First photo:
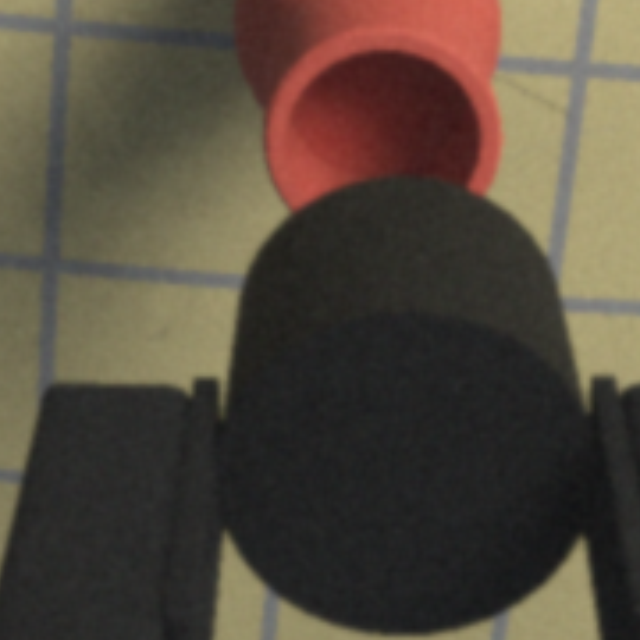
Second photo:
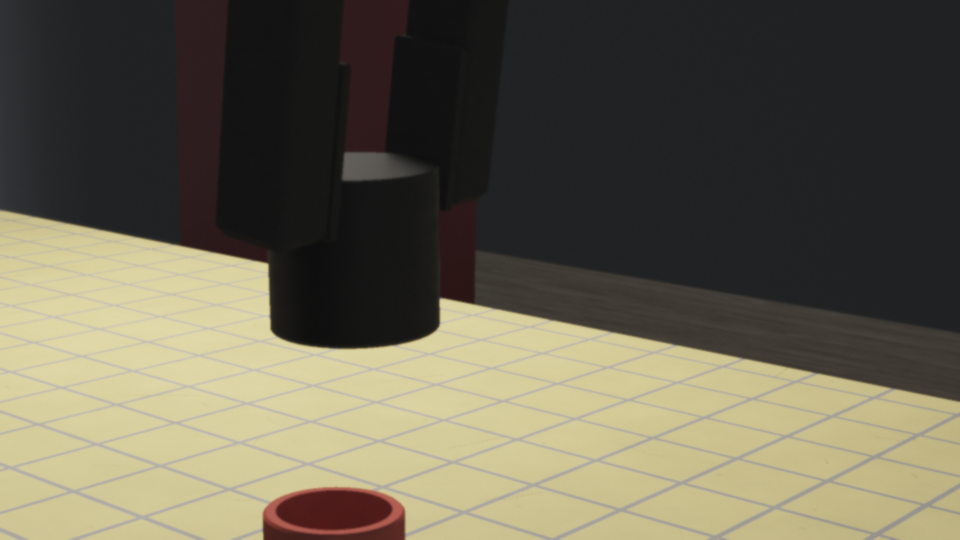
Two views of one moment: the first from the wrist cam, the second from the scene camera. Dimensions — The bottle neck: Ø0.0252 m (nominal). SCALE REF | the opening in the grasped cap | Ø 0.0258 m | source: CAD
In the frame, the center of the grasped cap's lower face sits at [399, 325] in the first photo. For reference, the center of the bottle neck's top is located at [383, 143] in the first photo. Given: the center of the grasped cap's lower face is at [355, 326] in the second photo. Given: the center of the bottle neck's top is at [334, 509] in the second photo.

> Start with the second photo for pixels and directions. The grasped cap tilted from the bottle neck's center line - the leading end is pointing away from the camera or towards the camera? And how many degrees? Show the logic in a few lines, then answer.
If it were straight, the grasped cap would be seen about 77° from end-on
It's seen about 75° from end-on
Its back end leans 77 - 75 = 2° towards the camera, so its leading end points away from the camera
So: 2 degrees away
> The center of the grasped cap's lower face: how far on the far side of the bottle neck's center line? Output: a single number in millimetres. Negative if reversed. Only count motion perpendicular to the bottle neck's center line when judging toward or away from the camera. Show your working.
The second photo: leading end at [355, 326], bottle neck at [334, 509]
The first photo: leading end at [399, 325], bottle neck at [383, 143]
Let g be the gap along the axis, d the offset away from the second photo's camera, and s the offset to the right in the second photo
s ≈ 3.7 mm
In the second photo it looks 30.8 mm out along the axis: 0.94 g + 0.34 d = 30.8
In the first photo it looks -0.7 mm across the axis (right is positive): 0.85 d + 0.53 s = -0.7
Solving: g = 33.9 mm, d = -3.1 mm
So: -3.1
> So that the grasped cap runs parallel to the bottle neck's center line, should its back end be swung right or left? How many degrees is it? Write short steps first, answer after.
Leading end at [355, 326]
20 mm back along its center line: [352, 211]
If it were straight, that would be at [355, 210]
The difference has a component of 2.6 px left
At about 5.98 px/mm, that's 2.6 / 5.98 = 0.4 mm
Its back end leans asin(0.4 / 20) = 1° that way, so its leading end points right
So: 1 degree right
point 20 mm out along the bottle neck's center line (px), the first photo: [393, 215]
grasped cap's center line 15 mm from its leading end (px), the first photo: [403, 404]
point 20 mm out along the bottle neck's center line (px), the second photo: [333, 400]
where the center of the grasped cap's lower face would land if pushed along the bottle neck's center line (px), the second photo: [355, 515]
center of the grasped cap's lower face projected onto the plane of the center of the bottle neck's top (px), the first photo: [382, 186]
